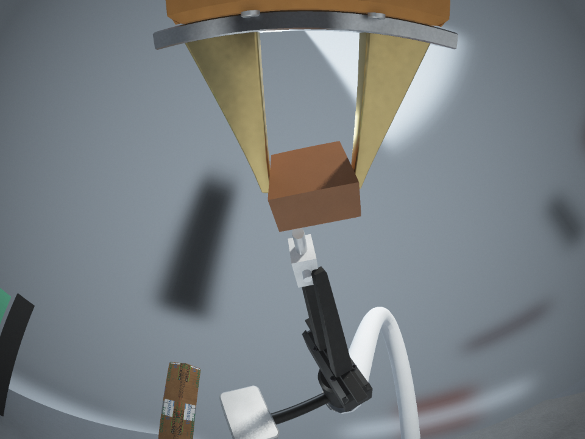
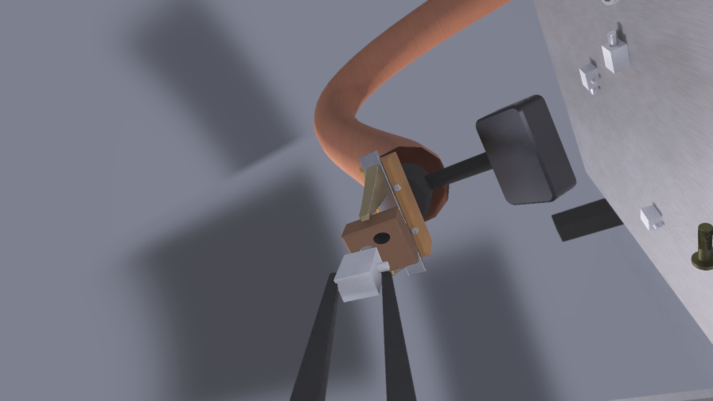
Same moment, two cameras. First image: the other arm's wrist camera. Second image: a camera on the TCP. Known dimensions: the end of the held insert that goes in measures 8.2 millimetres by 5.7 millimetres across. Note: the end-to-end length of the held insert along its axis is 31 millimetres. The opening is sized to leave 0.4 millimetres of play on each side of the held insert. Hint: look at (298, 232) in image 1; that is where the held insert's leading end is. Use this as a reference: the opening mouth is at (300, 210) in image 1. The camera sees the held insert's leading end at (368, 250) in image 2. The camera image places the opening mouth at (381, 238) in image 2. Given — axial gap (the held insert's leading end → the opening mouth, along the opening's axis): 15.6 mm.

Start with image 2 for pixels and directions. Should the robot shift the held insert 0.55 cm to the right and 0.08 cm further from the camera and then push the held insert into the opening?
Not yet. Swing the held insert's back end 2° further from the camera, pivoting on its tip. Turn it 4° anticlockwise, as seen from its back end. Then make that move, and slide it straight in.
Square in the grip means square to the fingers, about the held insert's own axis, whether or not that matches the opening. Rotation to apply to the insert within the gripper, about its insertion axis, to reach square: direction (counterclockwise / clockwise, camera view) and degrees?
clockwise, 18°
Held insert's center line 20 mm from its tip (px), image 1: (304, 260)
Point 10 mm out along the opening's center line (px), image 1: (304, 228)
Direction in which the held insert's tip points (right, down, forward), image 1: [-0.17, -0.74, -0.65]
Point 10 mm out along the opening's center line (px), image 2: (379, 248)
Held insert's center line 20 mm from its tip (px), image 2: (360, 273)
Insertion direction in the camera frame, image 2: [0.17, -0.41, 0.89]
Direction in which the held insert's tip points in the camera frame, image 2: [0.19, -0.37, 0.91]
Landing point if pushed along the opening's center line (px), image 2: (372, 234)
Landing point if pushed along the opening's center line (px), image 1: (290, 206)
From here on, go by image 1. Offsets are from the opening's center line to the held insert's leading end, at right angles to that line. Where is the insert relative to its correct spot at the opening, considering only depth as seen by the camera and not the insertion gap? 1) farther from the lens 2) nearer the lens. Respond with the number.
1
